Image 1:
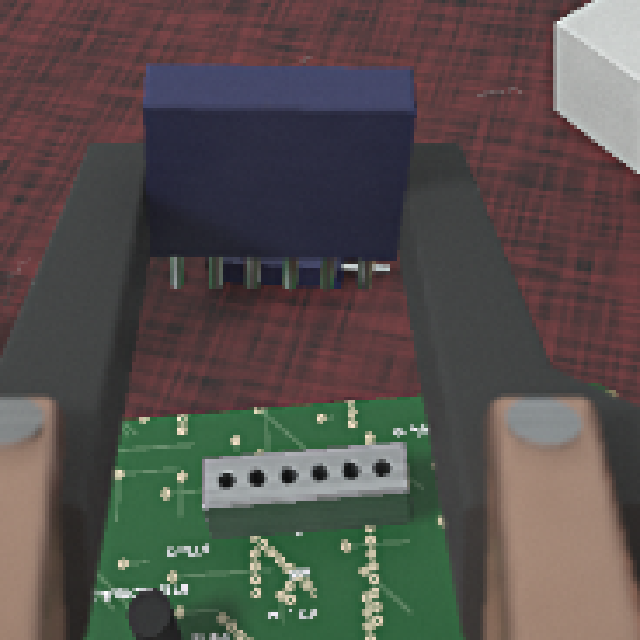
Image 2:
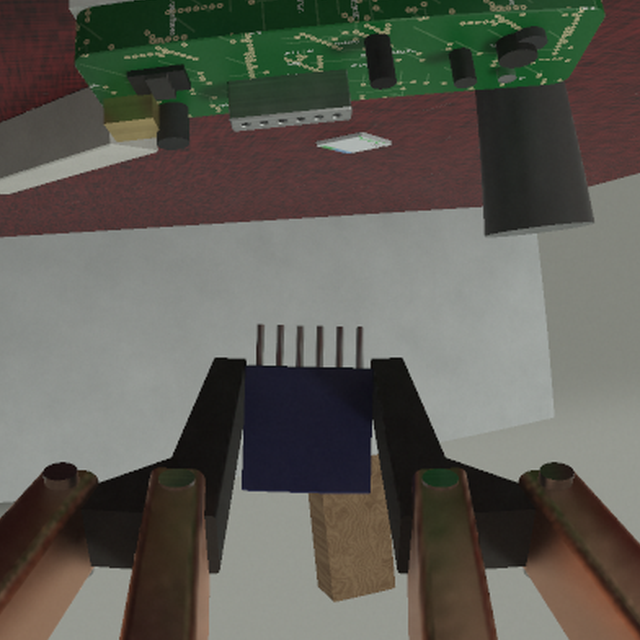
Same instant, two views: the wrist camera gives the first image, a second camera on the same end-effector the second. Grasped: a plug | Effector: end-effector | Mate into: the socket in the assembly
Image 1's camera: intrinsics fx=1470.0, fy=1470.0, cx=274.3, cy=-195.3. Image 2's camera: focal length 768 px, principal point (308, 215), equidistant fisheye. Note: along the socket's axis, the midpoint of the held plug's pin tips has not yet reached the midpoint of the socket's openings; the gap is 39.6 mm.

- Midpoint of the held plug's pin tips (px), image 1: (271, 283)
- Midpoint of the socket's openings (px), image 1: (304, 473)
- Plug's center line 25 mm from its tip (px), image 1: (278, 118)
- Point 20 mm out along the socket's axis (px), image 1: (288, 385)
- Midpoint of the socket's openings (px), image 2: (291, 120)
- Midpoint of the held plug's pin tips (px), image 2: (310, 326)
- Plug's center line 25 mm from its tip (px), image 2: (306, 467)
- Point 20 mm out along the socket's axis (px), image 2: (300, 220)
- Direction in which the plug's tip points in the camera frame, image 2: [0.03, -0.96, 0.28]
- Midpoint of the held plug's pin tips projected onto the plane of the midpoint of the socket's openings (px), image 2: (291, 120)
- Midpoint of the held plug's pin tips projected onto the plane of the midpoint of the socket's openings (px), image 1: (304, 473)
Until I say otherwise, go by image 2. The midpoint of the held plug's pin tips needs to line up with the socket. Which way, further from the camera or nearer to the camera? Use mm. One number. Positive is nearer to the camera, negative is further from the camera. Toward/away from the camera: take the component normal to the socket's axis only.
0
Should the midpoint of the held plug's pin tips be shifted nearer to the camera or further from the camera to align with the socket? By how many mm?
0 mm
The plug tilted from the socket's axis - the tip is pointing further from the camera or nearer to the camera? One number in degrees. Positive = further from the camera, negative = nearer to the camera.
0
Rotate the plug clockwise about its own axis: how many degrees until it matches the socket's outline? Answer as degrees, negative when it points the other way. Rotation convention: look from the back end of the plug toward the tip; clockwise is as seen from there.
-2
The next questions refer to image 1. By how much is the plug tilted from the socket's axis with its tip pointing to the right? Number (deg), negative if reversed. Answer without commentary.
-7
